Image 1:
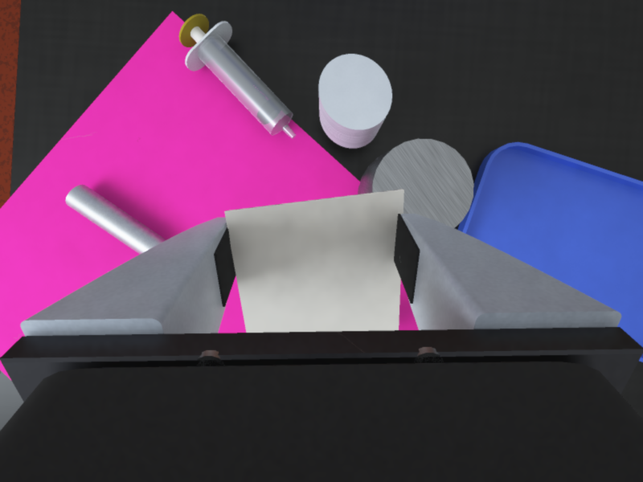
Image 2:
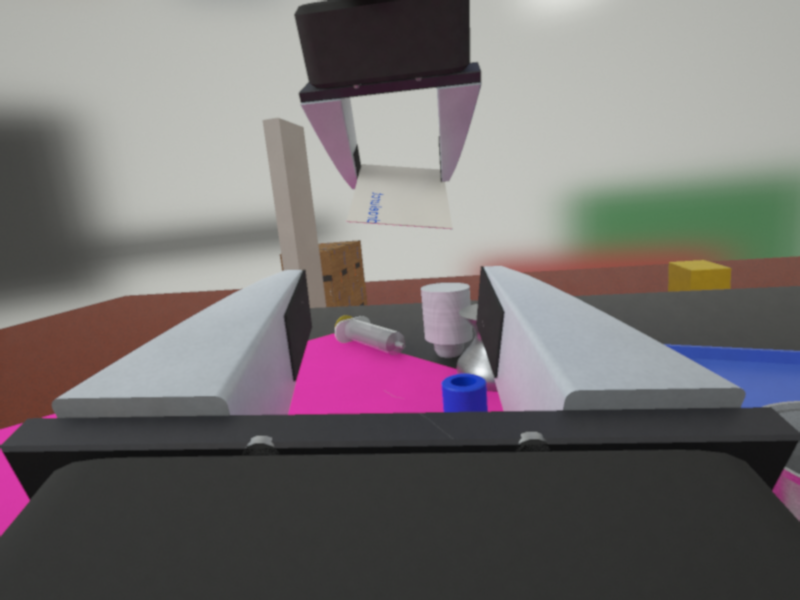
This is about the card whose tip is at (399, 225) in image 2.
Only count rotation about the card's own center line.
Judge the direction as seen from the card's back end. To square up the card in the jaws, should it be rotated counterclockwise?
No

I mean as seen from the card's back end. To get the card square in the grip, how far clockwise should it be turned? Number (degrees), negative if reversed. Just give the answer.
10

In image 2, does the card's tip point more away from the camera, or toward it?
Toward
